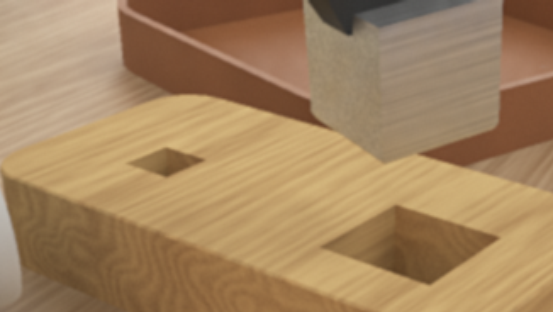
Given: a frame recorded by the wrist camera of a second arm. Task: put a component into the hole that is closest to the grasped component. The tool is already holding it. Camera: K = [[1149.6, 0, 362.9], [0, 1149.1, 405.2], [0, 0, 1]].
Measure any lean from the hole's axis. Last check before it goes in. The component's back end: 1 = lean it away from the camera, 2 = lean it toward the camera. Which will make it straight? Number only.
1

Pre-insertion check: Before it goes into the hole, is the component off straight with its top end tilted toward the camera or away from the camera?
Its top end is tilted 5° toward the camera.

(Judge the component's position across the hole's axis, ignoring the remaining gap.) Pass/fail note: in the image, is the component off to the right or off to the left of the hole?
Off to the left

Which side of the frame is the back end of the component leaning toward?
Left

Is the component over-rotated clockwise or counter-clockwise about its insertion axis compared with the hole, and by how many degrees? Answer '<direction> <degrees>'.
clockwise 21

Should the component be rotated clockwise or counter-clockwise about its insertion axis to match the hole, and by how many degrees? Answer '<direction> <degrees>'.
counter-clockwise 21
